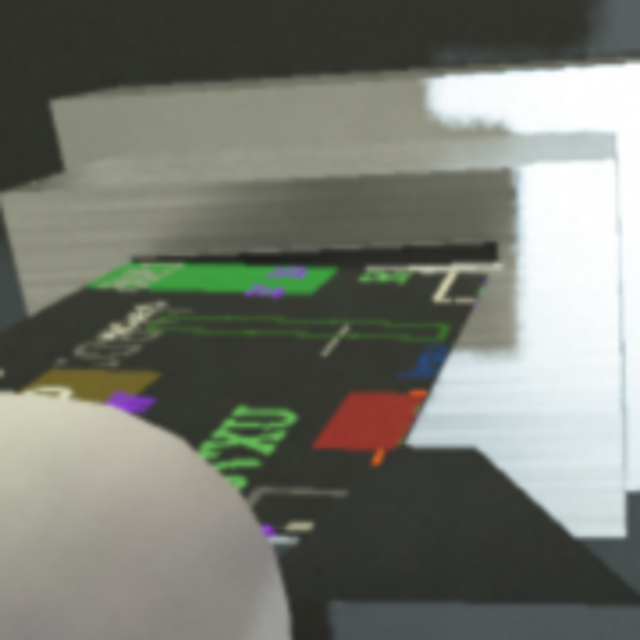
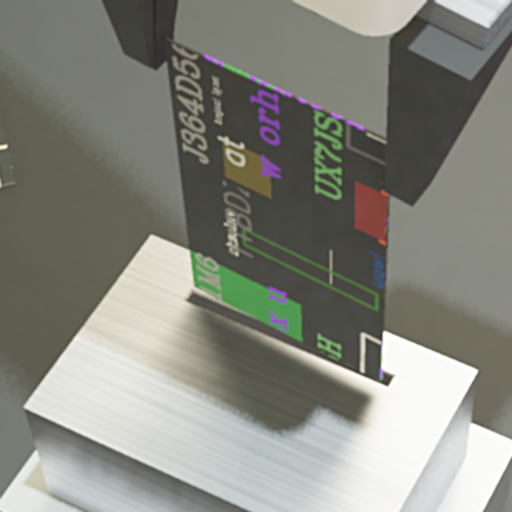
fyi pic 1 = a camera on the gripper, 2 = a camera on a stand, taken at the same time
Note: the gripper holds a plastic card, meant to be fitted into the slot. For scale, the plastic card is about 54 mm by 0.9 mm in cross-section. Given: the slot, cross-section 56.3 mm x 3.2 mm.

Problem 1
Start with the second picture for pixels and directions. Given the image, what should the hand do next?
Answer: Roll the plastic card 4 degrees counterclockwise, as seen from its tail end. Then push it straight in.
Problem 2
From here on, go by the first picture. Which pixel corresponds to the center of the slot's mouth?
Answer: (311, 261)
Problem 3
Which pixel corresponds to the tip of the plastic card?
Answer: (306, 270)
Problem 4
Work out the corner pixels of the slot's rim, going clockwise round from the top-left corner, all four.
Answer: (129, 258), (496, 242), (498, 264), (133, 279)
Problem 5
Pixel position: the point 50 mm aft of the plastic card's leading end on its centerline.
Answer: (183, 376)
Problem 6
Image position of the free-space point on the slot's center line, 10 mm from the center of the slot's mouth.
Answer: (292, 277)
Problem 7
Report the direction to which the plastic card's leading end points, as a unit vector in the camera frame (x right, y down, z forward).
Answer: [0.08, -0.41, 0.91]
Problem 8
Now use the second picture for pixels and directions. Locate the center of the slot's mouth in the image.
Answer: (287, 337)
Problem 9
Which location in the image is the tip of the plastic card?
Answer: (286, 332)
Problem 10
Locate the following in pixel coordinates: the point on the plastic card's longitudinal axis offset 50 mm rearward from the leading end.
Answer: (280, 202)
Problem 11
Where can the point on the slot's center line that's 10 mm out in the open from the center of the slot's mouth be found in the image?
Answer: (286, 313)
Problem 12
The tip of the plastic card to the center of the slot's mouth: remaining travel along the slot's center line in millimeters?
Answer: 2.8 mm
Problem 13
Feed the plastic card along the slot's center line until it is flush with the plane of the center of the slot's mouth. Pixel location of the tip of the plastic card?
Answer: (286, 339)
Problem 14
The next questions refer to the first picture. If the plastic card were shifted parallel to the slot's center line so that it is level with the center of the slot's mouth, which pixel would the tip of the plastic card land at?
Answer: (311, 266)
